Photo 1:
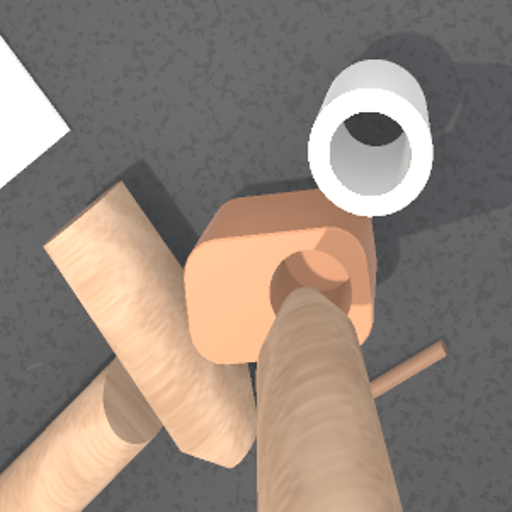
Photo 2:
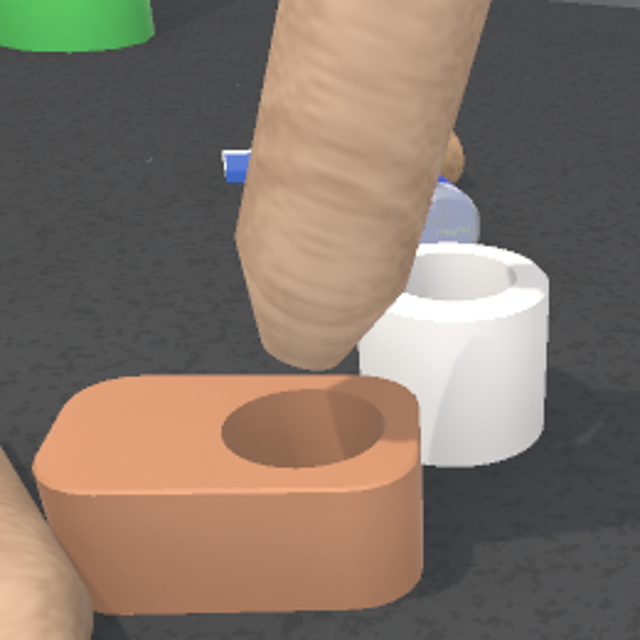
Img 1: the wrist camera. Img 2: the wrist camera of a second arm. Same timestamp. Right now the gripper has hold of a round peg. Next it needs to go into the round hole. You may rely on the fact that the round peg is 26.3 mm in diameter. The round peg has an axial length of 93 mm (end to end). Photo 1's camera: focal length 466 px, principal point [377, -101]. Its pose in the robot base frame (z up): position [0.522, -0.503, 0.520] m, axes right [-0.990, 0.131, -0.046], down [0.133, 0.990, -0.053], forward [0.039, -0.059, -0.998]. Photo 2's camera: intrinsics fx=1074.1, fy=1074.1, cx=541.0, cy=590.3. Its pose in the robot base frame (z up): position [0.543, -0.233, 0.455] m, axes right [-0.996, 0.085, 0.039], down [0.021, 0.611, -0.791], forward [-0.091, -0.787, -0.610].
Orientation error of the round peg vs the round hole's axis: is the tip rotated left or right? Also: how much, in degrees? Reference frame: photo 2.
17 degrees left

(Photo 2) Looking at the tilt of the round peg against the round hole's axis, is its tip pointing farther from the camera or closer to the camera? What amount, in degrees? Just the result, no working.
4 degrees farther

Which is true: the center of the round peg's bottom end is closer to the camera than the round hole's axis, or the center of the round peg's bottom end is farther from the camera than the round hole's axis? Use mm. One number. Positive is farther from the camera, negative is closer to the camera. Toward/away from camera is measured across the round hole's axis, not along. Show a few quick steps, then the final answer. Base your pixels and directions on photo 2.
Photo 2: tip at [301, 348], round hole at [304, 426]
Photo 1: tip at [302, 310], round hole at [310, 293]
Let g be the gap along the axis, d the offset away from photo 2's camera, and s the offset to the right in photo 2
s ≈ 0.9 mm
In photo 2 it looks 12.3 mm out along the axis: 0.88 g + 0.48 d = 12.3
In photo 1 it looks 4.1 mm out along the axis: 0.62 g - 0.69 d - 0.38 s = 4.1
Solving: g = 11.7 mm, d = 4.1 mm
=> 4.1
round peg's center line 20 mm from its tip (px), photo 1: [310, 373]
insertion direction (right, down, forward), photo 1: [0.05, 0.05, 1.00]
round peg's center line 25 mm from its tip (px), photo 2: [337, 200]
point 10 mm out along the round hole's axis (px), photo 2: [298, 370]
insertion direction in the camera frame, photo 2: [-0.04, 0.79, 0.61]
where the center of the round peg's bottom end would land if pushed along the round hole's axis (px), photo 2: [308, 414]
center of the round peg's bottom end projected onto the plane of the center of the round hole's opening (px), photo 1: [310, 279]

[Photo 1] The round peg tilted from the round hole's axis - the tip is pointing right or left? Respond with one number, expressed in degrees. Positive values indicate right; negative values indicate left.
-17

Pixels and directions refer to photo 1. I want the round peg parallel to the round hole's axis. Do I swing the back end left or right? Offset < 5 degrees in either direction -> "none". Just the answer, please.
left

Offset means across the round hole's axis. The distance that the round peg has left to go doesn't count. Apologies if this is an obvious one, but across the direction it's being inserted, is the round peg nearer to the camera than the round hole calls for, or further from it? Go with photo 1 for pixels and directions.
nearer

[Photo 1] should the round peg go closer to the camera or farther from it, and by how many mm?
farther from the camera, 4.1 mm
